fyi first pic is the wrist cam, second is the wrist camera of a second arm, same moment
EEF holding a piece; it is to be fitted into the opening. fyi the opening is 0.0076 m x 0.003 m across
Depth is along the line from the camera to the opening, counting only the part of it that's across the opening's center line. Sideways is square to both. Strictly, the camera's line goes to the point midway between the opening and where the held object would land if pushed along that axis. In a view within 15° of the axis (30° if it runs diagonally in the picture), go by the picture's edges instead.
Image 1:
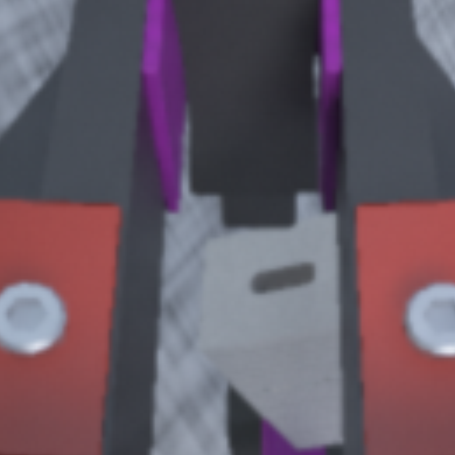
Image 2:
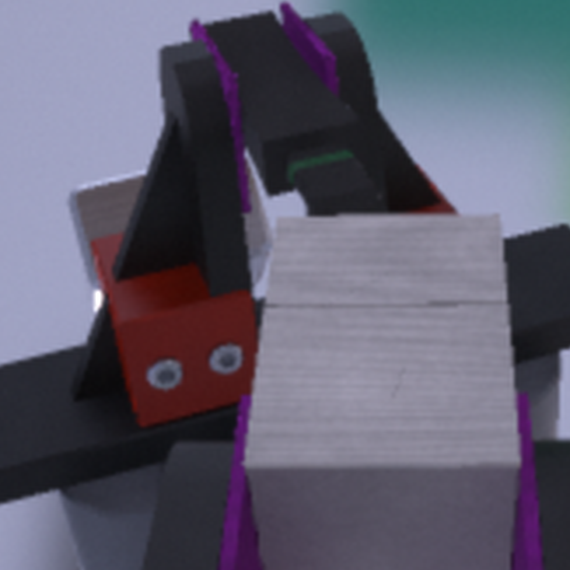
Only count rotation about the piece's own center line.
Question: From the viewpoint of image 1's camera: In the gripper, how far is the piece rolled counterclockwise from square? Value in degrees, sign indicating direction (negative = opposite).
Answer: 0

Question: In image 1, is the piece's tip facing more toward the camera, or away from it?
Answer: Away

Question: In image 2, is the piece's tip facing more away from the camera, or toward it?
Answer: Toward
